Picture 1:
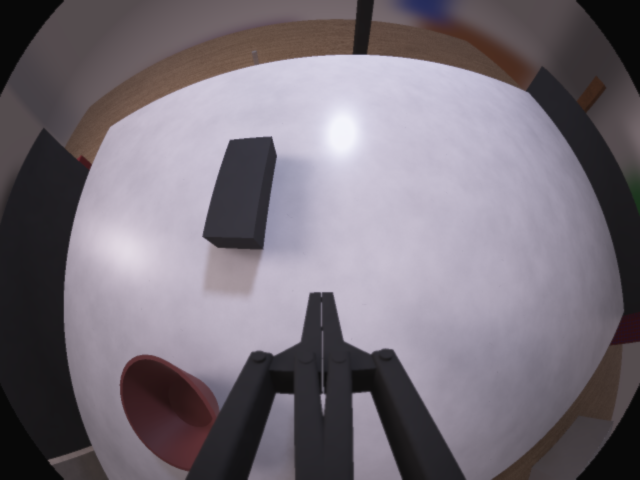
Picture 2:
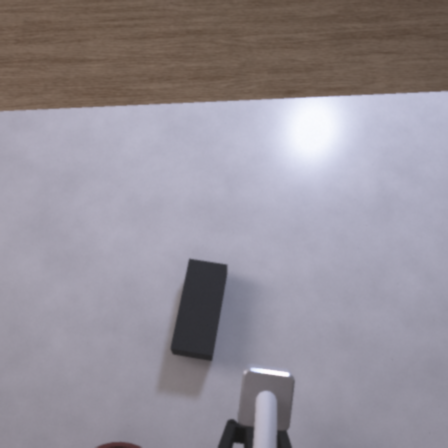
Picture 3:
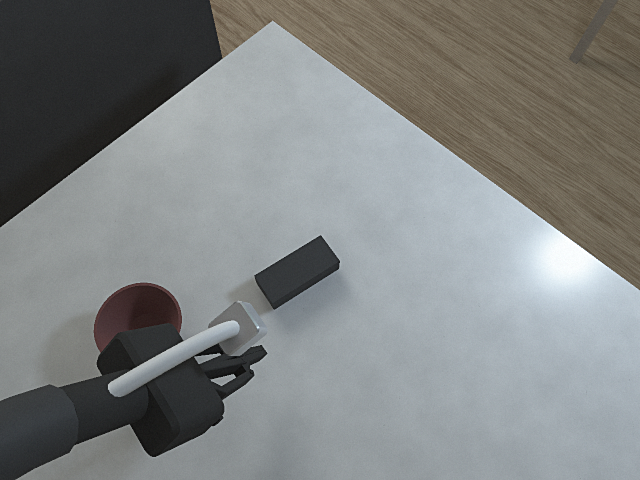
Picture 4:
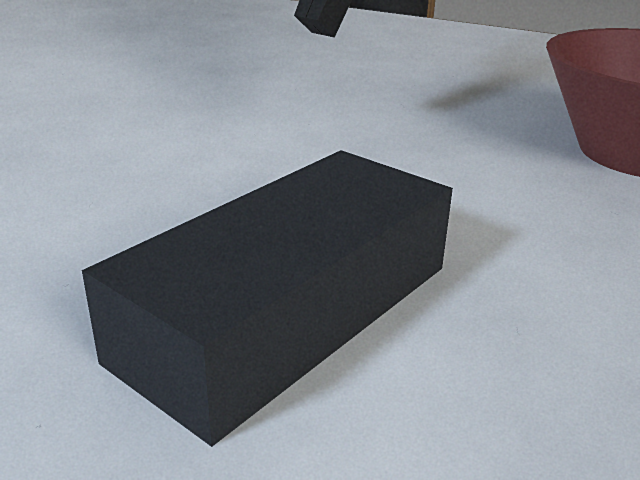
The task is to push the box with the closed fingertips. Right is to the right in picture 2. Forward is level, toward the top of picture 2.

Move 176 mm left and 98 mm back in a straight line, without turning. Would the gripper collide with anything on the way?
No
